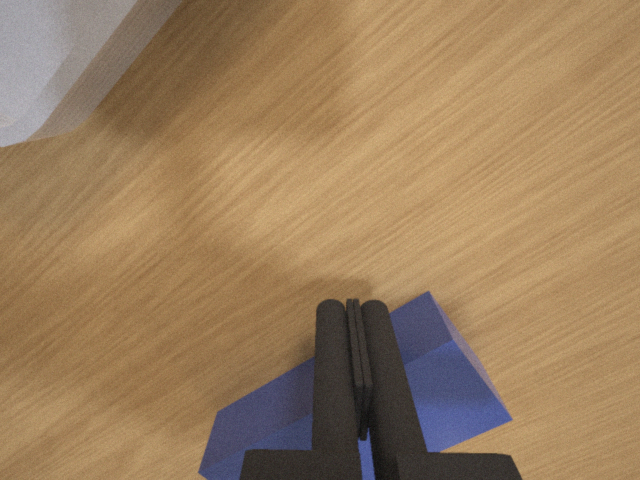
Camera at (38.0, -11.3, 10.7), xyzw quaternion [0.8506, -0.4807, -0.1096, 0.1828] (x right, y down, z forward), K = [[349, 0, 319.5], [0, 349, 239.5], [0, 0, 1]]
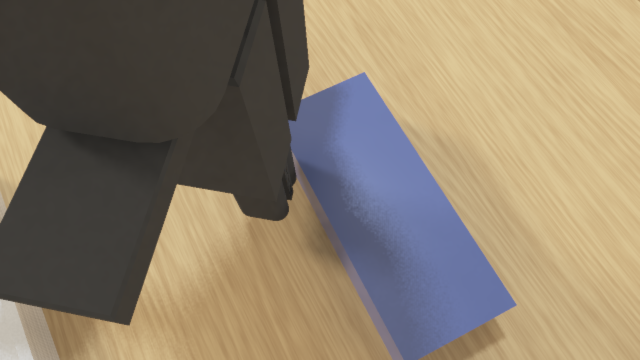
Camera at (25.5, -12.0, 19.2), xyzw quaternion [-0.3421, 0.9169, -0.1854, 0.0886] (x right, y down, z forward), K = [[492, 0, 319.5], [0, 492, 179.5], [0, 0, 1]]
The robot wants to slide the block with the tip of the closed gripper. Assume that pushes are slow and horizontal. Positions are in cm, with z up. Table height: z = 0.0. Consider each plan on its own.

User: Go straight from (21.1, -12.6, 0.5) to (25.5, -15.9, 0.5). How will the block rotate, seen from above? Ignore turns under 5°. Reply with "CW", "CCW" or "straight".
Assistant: straight

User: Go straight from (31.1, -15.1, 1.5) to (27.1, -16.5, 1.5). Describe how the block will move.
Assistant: It slides, and turns counterclockwise by about 15° (seen from above).

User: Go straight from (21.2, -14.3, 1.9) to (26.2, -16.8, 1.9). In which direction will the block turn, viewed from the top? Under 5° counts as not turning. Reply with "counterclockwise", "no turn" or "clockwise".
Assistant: no turn
